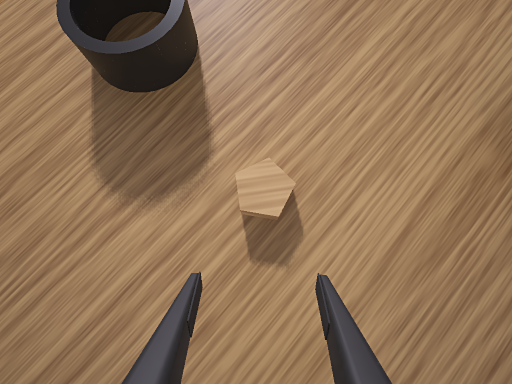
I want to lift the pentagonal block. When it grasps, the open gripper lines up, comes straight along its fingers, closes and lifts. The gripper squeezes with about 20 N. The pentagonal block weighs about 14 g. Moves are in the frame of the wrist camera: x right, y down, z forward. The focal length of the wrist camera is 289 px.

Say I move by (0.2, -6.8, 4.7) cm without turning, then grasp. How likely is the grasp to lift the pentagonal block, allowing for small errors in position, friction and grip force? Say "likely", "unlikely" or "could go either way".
unlikely

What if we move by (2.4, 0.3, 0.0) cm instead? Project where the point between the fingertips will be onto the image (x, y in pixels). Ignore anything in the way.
(304, 285)

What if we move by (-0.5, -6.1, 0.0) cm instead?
(248, 166)

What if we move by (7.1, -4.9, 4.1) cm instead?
(364, 188)

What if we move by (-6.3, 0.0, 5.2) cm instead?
(170, 257)
